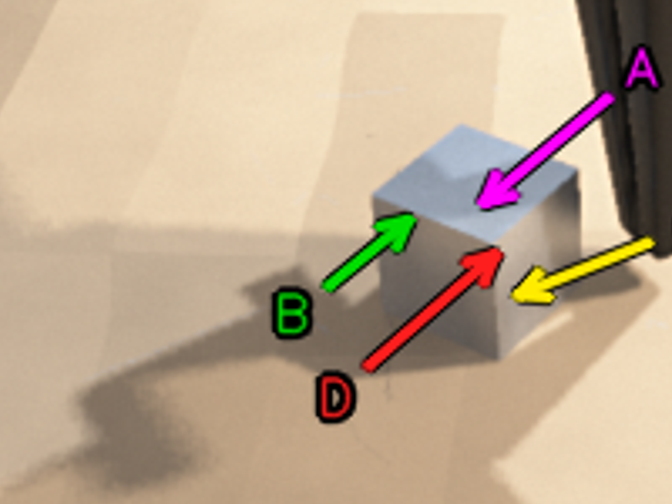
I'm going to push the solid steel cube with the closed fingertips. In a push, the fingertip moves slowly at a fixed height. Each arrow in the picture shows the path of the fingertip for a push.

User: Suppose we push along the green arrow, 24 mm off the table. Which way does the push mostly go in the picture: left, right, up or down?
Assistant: right

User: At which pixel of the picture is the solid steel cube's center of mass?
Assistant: (479, 240)

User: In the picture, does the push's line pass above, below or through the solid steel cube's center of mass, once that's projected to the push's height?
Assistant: Above it

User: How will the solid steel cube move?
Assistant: It slides, and turns clockwise by about 25° (seen from above).
